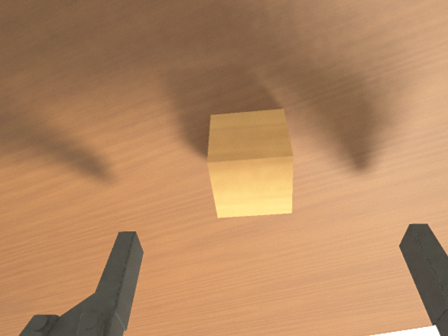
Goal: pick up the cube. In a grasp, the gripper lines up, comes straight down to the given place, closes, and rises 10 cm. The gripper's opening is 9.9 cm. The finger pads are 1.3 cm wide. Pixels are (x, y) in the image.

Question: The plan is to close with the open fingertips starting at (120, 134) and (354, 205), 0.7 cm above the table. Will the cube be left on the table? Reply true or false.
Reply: false
